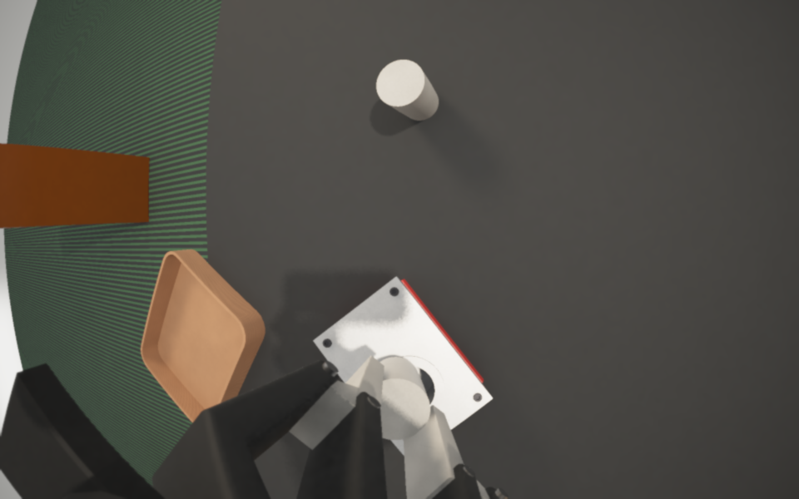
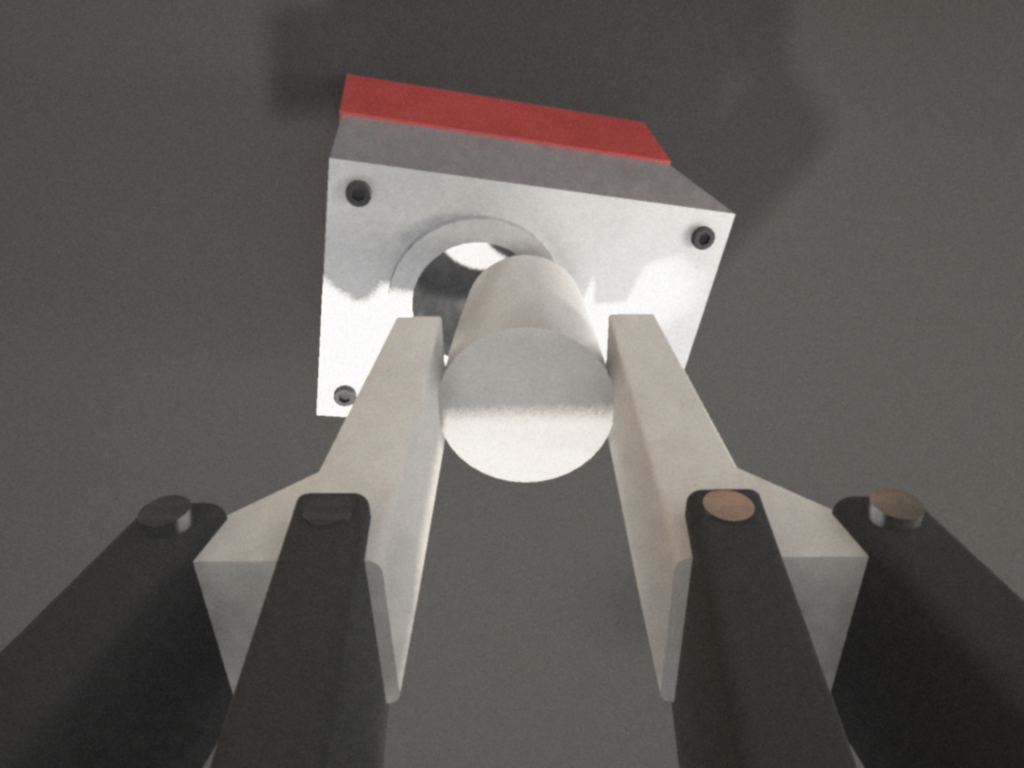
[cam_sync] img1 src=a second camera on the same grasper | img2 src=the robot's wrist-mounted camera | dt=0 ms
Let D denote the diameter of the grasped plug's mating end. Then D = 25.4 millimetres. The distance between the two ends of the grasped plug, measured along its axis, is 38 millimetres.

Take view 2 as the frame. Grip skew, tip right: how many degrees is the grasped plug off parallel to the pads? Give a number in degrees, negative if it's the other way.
0
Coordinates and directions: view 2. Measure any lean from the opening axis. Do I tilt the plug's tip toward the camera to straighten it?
Yes.
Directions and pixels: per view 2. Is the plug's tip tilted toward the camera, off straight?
No.
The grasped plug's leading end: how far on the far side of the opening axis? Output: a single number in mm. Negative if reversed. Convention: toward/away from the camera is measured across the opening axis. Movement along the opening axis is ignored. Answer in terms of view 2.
2.8
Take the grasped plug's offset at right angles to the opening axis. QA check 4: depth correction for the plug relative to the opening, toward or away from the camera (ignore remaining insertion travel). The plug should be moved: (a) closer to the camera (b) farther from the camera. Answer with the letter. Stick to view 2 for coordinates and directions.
a
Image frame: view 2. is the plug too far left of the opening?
no
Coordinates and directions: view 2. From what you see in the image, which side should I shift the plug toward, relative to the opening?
The left
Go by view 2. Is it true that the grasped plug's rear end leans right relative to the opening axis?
No
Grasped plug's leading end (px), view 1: [395, 379]
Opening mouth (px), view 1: [408, 390]
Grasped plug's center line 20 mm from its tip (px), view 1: [395, 393]
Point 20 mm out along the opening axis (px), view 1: [406, 400]
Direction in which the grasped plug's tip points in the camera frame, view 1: [-0.01, 0.01, 1.00]
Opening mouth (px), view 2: [477, 304]
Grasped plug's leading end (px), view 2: [524, 311]
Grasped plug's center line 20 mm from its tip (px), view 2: [525, 355]
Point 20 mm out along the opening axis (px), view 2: [488, 351]
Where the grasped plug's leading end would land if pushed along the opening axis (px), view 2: [522, 304]
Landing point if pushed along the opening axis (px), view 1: [395, 378]
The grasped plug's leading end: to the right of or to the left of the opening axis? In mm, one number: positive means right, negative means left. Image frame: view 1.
-6.5
